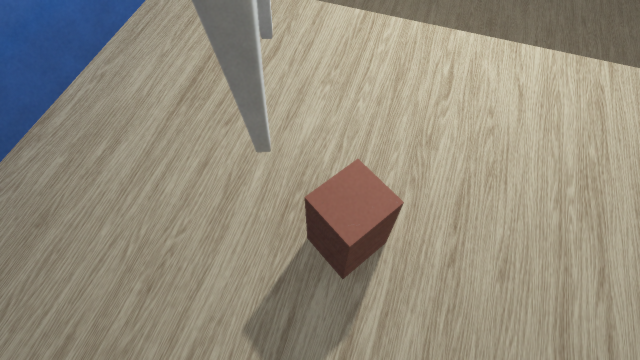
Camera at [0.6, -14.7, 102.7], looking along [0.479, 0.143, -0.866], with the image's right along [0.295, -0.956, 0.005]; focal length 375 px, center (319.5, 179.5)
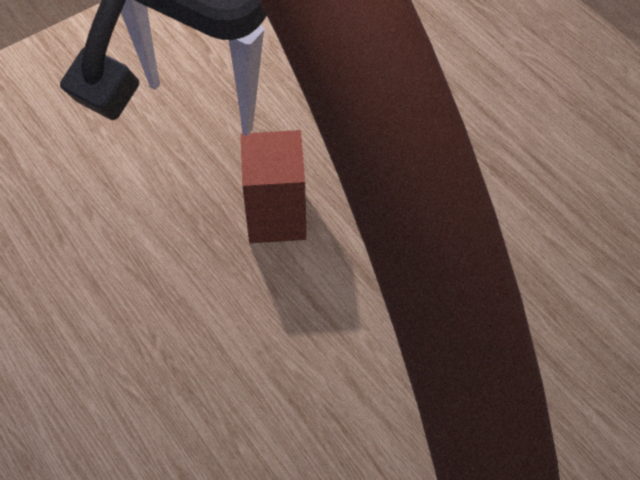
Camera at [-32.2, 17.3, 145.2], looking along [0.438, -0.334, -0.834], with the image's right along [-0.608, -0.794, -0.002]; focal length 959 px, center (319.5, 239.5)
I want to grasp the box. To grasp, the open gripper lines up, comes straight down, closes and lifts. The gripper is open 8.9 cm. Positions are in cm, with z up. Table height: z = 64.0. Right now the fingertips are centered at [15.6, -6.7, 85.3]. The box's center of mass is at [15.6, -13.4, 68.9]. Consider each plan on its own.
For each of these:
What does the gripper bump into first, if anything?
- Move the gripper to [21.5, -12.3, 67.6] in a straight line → The box
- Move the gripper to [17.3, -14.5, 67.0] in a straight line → The box
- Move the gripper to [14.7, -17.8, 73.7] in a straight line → Nothing
